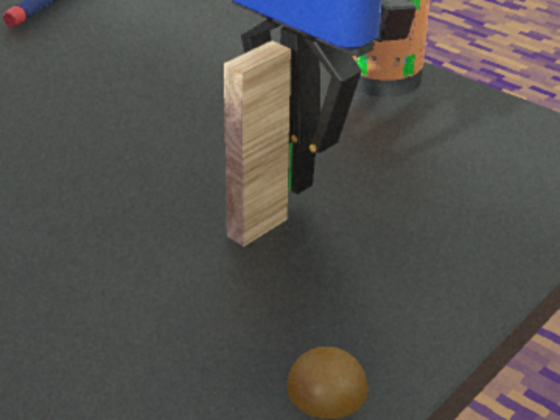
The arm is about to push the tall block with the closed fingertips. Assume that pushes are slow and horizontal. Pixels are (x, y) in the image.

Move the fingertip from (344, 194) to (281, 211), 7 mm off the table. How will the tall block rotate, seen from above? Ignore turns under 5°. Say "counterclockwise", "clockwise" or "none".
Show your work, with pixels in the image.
In the image, it goes mostly left.
The center of mass is at (257, 146). Projected to the push's height, it's at (257, 219).
The push's line passes through the center of mass.
Pushing left, through the center of mass, slides it with almost no turn.
Answer: none
